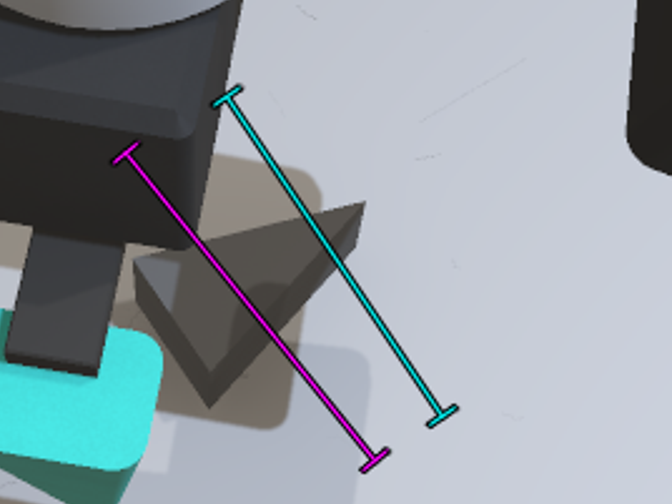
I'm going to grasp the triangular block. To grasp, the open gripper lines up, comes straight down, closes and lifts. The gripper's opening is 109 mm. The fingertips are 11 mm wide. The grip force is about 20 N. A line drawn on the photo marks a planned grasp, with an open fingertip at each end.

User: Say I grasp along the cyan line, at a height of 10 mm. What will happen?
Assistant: It's held firmly, and lifts cleanly.
